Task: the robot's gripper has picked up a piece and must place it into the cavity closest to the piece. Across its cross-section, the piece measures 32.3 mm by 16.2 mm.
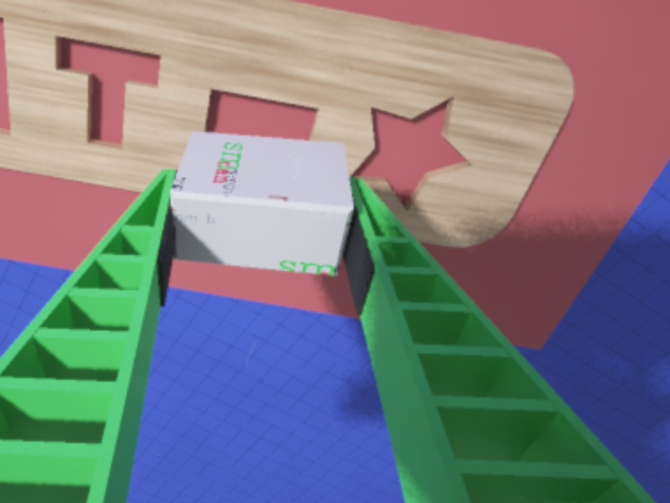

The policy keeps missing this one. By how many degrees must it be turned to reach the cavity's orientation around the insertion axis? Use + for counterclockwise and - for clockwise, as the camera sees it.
-7°

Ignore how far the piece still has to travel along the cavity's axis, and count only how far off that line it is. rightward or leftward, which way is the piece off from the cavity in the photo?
rightward

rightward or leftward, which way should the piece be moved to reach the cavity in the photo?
leftward

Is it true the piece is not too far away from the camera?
Yes

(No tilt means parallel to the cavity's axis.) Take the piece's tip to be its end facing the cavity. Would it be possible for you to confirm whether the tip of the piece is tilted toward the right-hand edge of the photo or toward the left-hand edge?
It is tilted toward the right-hand edge.

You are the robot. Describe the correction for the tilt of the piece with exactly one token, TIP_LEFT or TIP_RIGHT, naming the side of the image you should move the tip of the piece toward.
TIP_LEFT

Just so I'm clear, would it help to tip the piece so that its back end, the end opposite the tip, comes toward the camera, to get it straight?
Yes

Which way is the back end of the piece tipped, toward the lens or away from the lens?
Away from the lens

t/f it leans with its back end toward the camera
false
